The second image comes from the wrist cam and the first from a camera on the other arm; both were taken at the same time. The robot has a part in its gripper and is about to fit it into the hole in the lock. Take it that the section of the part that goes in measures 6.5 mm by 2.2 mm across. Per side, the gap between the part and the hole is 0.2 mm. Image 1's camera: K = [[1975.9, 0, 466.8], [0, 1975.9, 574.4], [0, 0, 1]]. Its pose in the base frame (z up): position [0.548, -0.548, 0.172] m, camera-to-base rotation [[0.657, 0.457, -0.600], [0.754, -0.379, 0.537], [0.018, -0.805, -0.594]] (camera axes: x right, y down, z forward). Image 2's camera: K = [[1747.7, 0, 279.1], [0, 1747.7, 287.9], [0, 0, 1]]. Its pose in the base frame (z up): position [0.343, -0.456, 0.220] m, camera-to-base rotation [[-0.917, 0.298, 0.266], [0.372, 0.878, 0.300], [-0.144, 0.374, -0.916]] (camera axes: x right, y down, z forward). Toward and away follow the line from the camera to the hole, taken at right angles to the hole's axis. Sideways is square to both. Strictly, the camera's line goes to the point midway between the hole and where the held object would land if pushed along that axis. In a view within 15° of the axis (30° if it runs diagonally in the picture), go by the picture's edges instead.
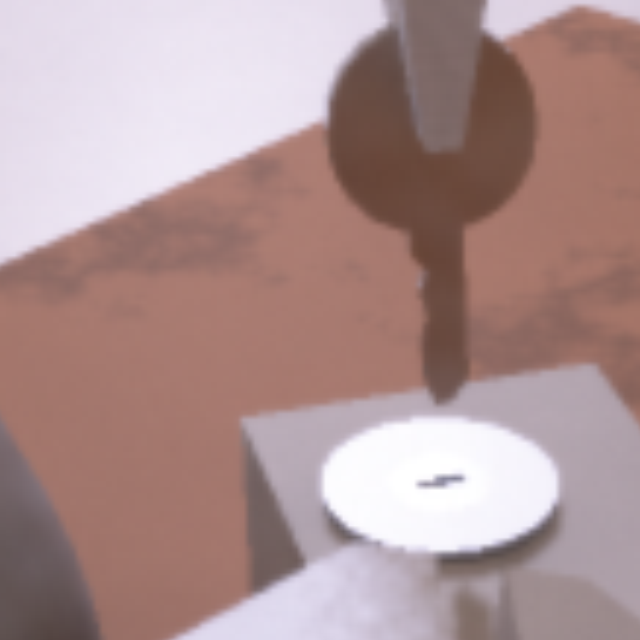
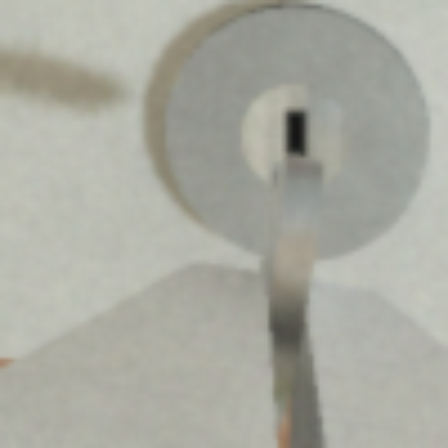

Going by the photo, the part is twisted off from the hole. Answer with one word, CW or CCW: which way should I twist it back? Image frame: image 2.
CCW

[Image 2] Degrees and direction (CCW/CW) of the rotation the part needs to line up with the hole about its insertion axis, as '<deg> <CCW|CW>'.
9.2 CCW

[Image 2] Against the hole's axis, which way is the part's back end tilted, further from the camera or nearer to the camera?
nearer

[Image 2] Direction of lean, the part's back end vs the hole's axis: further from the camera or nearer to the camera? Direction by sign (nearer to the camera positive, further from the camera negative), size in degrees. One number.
+3.5

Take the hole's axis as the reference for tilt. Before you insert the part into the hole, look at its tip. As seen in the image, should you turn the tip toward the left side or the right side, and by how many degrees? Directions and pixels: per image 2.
The right side, 7.5 degrees

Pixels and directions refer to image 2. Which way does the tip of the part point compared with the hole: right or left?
Left
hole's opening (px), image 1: (440, 481)
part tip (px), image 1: (442, 400)
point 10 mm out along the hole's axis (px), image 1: (441, 415)
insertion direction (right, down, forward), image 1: [-0.02, 0.80, 0.59]
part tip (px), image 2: (280, 172)
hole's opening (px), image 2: (295, 138)
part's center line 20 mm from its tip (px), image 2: (280, 237)
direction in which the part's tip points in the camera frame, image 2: [0.00, -0.38, 0.93]
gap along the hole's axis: 12.2 mm
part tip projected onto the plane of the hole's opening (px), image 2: (295, 139)
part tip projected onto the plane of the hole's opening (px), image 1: (441, 481)

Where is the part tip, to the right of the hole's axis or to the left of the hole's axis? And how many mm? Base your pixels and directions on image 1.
0.1 mm right
